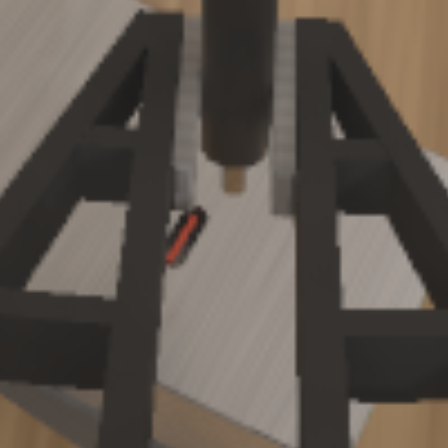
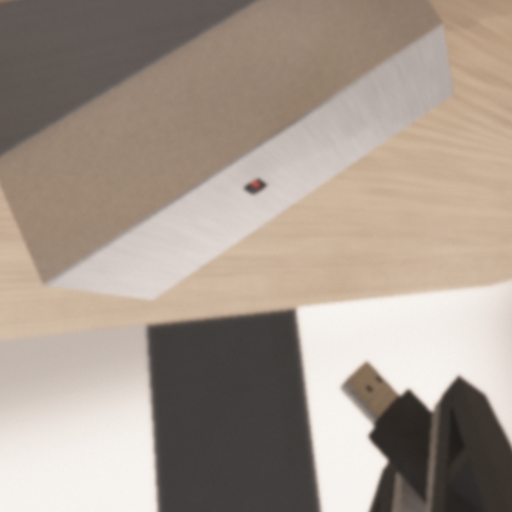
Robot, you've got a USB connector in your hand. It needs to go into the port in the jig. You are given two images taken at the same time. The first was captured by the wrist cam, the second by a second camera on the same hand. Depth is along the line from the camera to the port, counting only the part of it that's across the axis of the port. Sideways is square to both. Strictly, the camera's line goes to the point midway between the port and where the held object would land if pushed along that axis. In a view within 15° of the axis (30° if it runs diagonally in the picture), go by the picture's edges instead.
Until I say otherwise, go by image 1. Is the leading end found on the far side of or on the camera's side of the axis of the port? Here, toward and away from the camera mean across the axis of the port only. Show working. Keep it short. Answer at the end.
Image 1: leading end at (234, 160), port at (183, 236)
Image 2: leading end at (352, 373), port at (255, 186)
Let g be the gap along the axis, d the offset away from image 1's camera, and s the offset to the right in image 1
s ≈ 0.3 mm
In image 1 it looks 9.0 mm out along the axis: 0.4 g + 0.92 d = 9.0
In image 2 it looks 29.9 mm out along the axis: 0.97 g + 0.25 d + 0.02 s = 29.9
Solving: g = 31.9 mm, d = -4.1 mm
So: Camera's side
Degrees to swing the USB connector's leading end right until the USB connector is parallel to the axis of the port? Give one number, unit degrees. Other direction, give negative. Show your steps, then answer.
Leading end at (234, 160)
20 mm back along its center line: (238, 48)
If it were straight, that would be at (287, 73)
The difference has a component of 54.4 px left
At about 11.72 px/mm, that's 54.4 / 11.72 = 4.6 mm
Its tail end leans asin(4.6 / 20) = 13° that way, so its leading end points right
So: -13
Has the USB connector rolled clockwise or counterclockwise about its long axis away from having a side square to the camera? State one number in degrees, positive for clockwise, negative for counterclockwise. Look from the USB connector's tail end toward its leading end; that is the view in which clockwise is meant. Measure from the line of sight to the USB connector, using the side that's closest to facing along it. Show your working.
Across its leading end, its midline runs from (220, 159) to (247, 160)
Square to the camera, that would run from (220, 159) to (247, 160)
So it's rolled about 0°
So: 0
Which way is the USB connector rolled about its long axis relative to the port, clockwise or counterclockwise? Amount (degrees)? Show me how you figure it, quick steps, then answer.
Across its leading end, its midline runs from (220, 159) to (247, 160)
Matched to the port, that would run from (222, 155) to (246, 164)
So it's rolled about 23° counterclockwise
So: 23° counterclockwise
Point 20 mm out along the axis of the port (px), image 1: (223, 172)
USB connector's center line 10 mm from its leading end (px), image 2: (402, 426)
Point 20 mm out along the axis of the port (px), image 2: (317, 298)
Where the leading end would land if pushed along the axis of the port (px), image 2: (248, 183)
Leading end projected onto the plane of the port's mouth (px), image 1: (168, 264)
